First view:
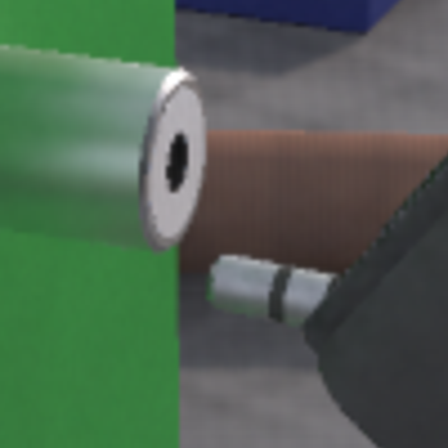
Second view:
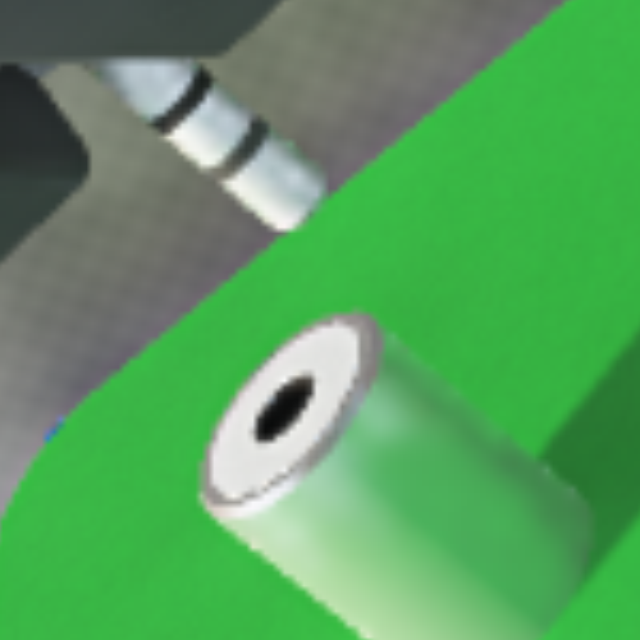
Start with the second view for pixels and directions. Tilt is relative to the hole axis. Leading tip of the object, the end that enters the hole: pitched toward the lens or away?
Toward the lens
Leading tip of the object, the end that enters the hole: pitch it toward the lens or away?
Away
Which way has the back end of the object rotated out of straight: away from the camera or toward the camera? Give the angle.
Away from the camera, 5.2°
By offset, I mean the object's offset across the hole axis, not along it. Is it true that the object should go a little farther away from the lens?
No
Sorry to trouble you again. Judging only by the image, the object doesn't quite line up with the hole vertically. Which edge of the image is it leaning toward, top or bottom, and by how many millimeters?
Top, 7.7 mm
